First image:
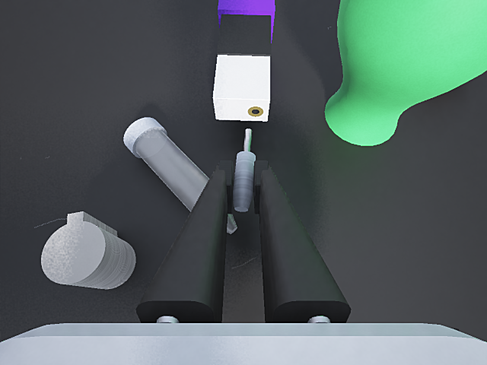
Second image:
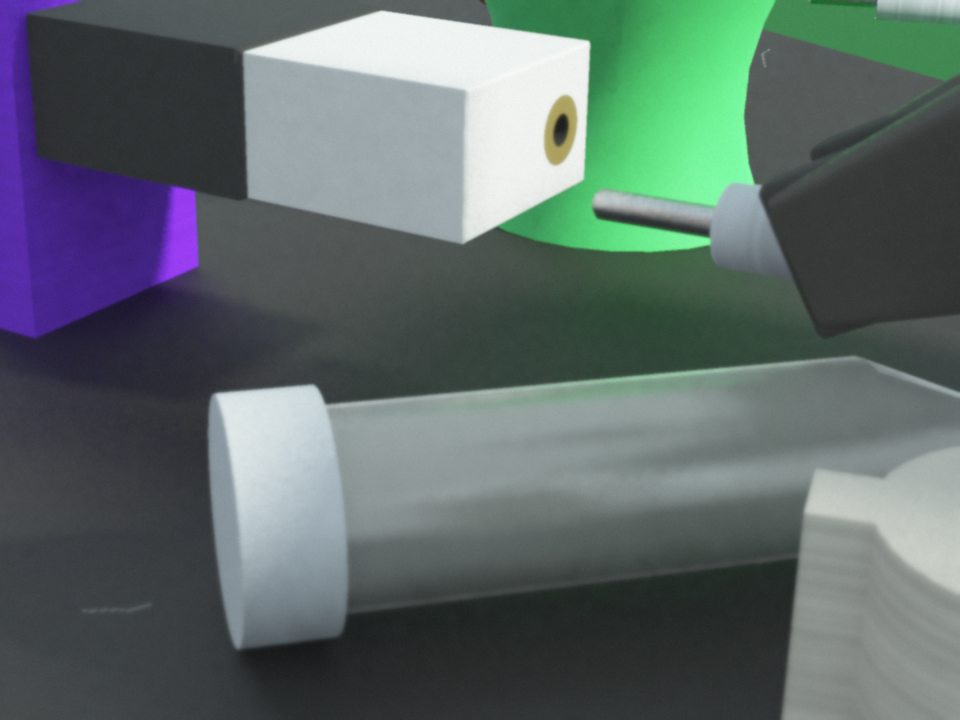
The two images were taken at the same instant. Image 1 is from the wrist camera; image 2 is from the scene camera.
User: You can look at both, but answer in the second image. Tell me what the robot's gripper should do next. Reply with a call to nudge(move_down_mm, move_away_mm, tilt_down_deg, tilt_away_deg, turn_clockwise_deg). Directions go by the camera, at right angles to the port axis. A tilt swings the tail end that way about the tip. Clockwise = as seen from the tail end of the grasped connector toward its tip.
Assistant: nudge(-8.1, 1.0, 1, 3, 0)
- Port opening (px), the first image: (255, 111)
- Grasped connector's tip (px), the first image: (248, 130)
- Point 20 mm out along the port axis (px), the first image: (254, 141)
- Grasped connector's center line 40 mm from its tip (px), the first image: (242, 192)
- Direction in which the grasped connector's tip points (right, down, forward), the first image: [0.08, -0.89, 0.45]
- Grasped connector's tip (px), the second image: (597, 203)
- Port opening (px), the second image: (560, 130)
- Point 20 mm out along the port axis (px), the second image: (706, 155)
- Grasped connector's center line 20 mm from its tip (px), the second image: (744, 227)
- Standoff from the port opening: 0.74 cm
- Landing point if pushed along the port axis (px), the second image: (545, 193)
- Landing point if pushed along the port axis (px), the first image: (249, 119)
